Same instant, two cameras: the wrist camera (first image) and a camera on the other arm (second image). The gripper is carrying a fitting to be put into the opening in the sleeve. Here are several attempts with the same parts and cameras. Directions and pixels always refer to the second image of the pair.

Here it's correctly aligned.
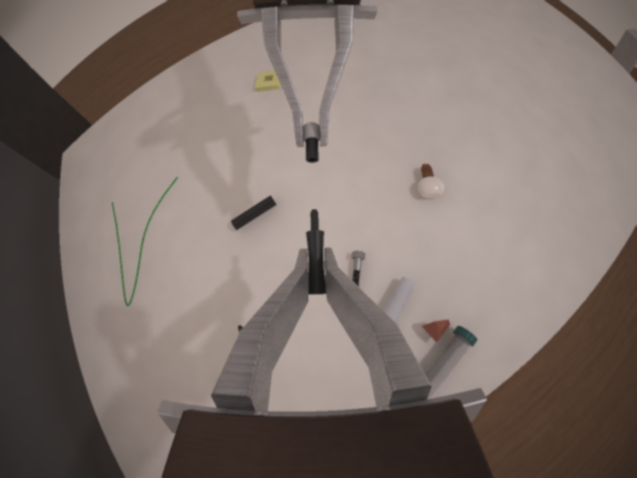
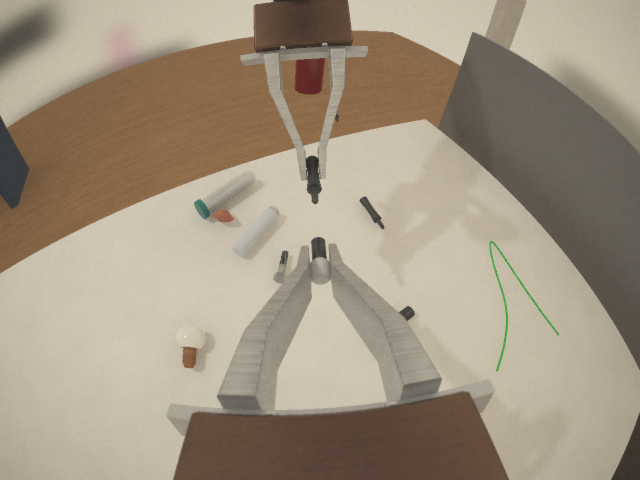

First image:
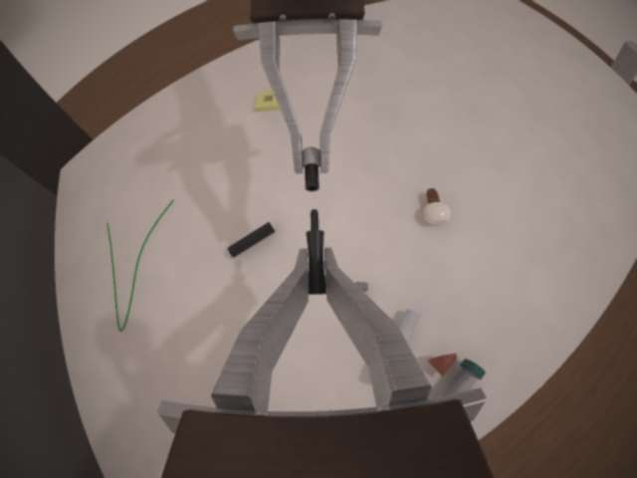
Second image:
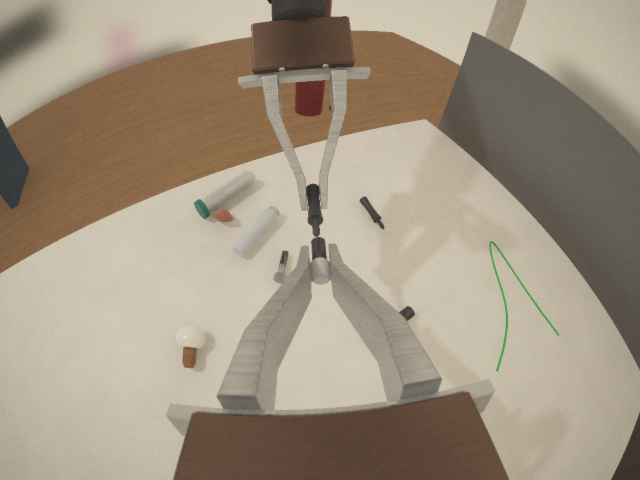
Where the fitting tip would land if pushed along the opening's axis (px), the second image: (317, 248)
